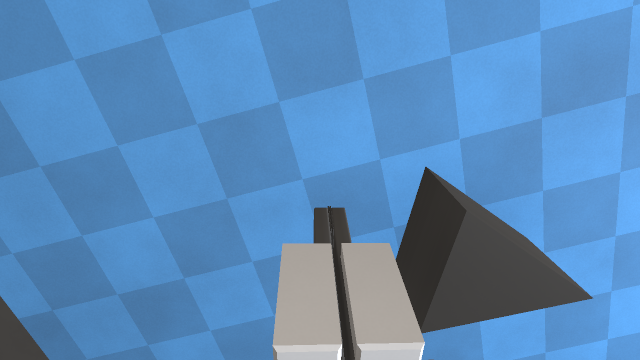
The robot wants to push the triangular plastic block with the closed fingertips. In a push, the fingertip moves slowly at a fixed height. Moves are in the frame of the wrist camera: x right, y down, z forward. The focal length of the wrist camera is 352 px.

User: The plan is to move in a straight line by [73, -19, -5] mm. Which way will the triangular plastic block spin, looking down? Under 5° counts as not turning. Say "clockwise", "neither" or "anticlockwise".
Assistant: clockwise
